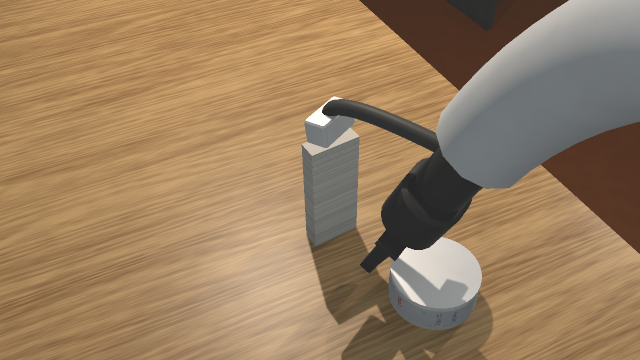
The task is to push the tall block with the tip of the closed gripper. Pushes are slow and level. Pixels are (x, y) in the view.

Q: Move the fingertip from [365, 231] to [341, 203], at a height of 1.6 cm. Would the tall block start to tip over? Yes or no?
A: No
